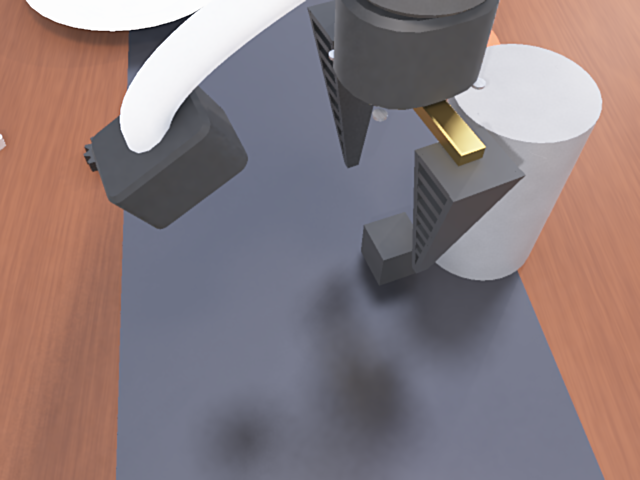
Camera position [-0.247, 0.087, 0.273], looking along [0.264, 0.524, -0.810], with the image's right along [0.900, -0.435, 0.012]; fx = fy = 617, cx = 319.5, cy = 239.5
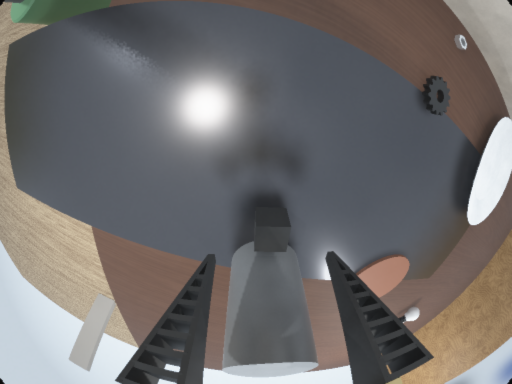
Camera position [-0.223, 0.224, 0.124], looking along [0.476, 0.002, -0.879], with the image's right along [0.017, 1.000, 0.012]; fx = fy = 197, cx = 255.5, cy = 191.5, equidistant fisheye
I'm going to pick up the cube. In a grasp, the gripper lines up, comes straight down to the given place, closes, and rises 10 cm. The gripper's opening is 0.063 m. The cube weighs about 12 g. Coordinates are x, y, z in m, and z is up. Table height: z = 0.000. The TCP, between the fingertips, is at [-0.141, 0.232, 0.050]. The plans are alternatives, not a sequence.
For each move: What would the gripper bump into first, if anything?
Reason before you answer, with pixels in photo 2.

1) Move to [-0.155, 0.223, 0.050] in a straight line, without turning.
Path of the gripper's tip: [272, 258] to [255, 240]
Height above the table: 0.050 m to 0.050 m
Nothing is in the way.
Answer: Nothing

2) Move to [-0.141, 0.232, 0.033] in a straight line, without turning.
Path of the gripper's tip: [272, 258] to [270, 238]
Height above the table: 0.050 m to 0.033 m
Nothing is in the way.
Answer: Nothing
